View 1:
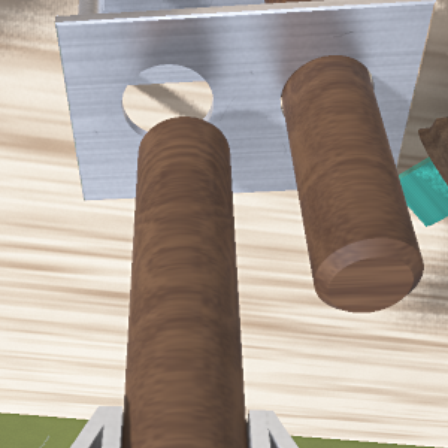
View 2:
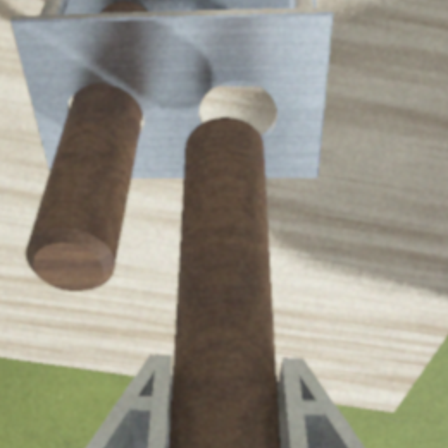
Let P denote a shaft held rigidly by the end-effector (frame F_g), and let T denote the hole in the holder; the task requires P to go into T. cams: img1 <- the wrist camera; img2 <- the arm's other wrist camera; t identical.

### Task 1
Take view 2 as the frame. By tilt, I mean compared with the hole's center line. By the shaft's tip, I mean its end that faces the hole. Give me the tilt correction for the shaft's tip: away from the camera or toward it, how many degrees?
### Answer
Away from the camera, 2°
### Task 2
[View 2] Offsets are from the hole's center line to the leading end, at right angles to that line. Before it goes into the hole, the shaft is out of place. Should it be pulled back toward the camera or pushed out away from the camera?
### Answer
Pushed out
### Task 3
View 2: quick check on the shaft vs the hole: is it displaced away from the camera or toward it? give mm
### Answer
toward the camera, 0.9 mm
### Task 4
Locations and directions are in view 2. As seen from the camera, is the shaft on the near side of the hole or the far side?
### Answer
near
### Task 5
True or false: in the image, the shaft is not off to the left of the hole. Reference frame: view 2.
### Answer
False
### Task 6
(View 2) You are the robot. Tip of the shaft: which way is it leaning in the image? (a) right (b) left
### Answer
b
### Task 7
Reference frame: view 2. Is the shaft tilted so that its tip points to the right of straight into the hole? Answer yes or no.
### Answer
no
